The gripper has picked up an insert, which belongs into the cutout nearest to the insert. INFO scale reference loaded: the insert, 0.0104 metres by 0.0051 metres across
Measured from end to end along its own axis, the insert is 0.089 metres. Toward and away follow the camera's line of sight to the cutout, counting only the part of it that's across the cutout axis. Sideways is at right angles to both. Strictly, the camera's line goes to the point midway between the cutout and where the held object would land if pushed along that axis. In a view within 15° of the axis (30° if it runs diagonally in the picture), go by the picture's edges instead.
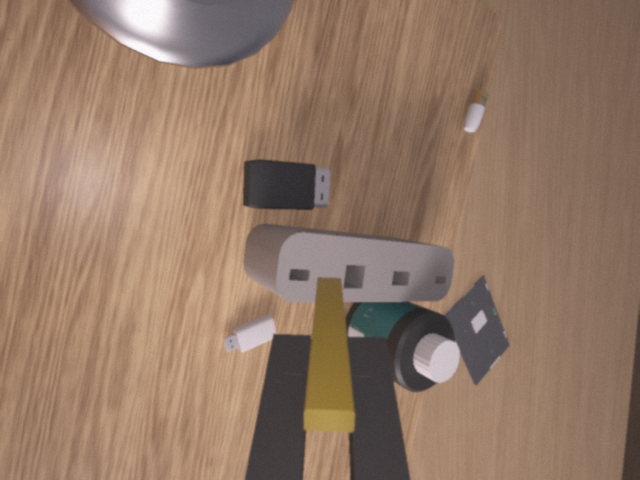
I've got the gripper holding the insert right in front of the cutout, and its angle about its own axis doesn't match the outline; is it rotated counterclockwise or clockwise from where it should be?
It's rotated 8° counterclockwise from where it should be.

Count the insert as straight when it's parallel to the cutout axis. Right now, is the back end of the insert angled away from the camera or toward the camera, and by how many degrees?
Toward the camera, 28 degrees

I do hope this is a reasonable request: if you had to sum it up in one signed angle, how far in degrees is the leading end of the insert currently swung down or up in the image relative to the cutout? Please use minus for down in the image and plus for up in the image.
+17°

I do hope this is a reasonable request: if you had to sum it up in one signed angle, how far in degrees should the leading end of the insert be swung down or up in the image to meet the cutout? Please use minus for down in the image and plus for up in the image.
-17°

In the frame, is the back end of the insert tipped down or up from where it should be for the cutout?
down

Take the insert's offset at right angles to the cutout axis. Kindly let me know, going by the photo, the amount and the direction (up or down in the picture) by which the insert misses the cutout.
Up, 1.9 mm

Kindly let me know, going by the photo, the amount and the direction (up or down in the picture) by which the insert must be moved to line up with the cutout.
Down, 1.9 mm
